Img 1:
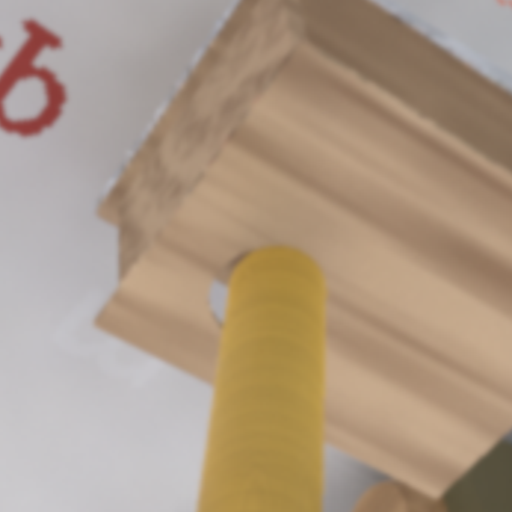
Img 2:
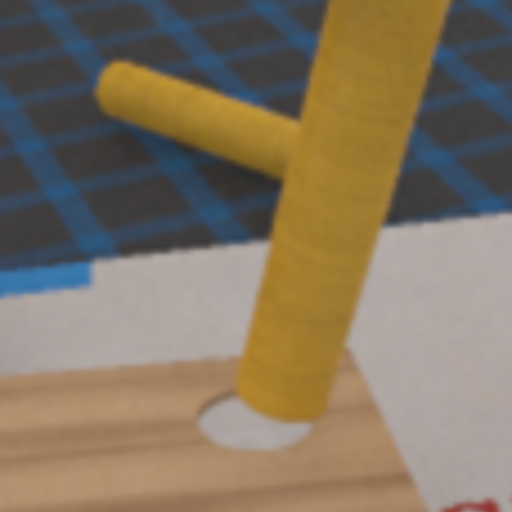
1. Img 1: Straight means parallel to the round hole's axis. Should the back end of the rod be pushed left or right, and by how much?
Right, 5°
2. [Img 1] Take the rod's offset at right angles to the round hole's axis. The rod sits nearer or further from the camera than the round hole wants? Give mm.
Nearer, 5.7 mm.
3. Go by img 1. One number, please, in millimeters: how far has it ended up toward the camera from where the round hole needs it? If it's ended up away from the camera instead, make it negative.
+5.7 mm
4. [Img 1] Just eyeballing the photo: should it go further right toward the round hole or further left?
It should go further left.
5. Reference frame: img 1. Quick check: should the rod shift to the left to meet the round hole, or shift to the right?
It should shift to the left.
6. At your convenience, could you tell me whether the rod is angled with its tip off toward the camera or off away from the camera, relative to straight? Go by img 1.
Away
